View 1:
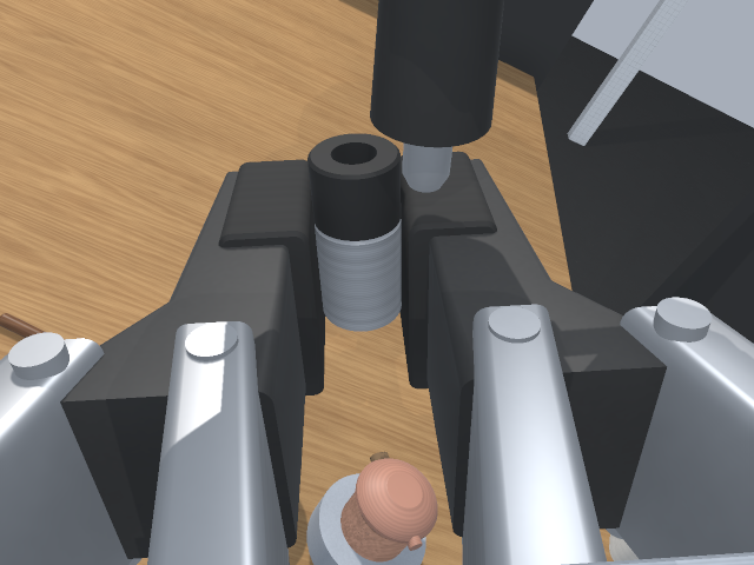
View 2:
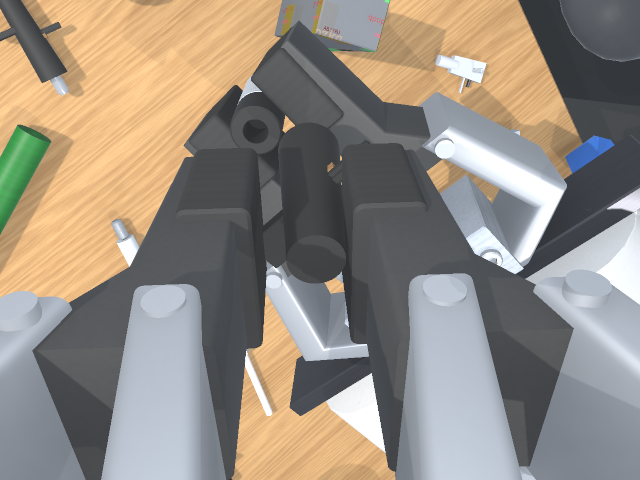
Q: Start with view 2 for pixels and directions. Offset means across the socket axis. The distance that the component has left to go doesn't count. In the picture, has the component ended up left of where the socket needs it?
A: No
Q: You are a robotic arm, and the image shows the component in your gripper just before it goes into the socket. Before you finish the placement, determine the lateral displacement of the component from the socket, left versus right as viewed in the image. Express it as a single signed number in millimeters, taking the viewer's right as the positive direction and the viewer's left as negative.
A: +11.6 mm
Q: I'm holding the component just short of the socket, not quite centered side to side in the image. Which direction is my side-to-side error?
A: Rightward.
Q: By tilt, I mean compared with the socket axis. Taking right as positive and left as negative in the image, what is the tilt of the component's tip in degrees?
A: -4°
